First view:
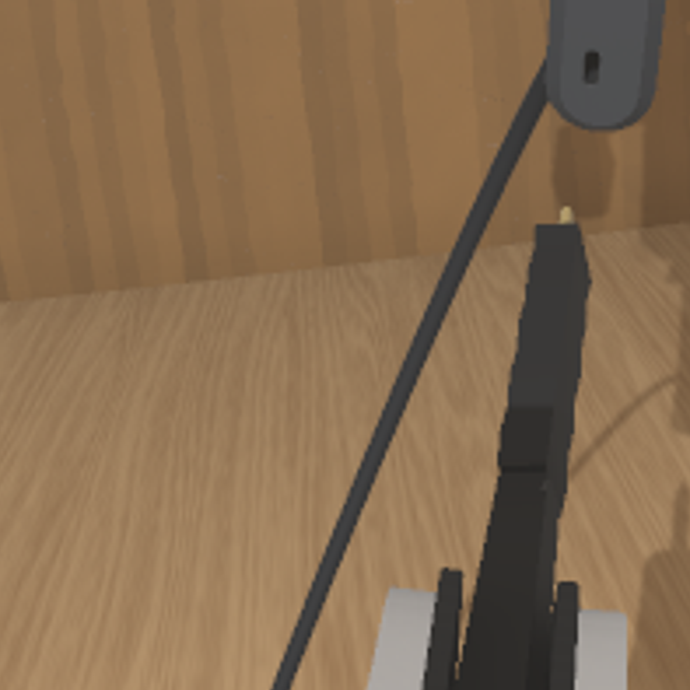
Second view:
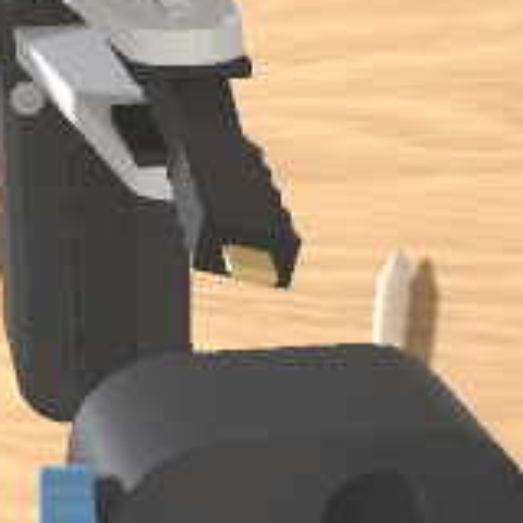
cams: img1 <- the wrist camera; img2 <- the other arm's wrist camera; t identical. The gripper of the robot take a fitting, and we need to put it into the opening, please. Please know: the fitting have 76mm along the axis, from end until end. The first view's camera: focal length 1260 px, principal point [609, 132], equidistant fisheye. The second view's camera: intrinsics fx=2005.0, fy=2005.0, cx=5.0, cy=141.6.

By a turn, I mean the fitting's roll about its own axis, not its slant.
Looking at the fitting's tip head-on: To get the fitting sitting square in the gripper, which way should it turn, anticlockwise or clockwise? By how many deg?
anticlockwise, 15 degrees
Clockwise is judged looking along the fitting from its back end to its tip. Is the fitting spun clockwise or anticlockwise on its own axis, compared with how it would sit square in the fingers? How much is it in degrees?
anticlockwise, 15 degrees
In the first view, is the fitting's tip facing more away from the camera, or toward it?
away
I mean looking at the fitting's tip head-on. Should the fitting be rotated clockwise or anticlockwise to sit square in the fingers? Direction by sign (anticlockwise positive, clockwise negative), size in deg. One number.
+15
